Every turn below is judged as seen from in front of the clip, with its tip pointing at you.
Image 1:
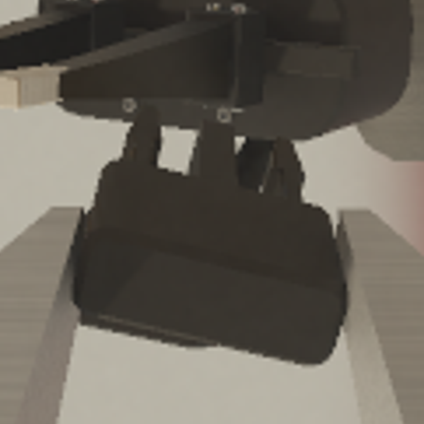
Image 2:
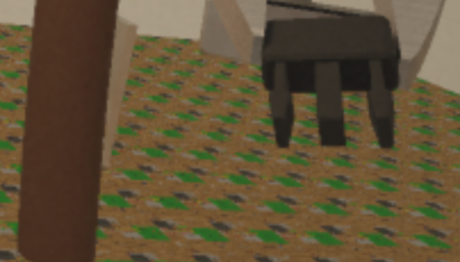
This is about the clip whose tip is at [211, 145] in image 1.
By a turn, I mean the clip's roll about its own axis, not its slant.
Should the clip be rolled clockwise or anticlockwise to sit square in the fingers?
clockwise
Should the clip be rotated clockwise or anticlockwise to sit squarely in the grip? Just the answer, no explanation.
clockwise
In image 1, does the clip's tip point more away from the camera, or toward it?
away
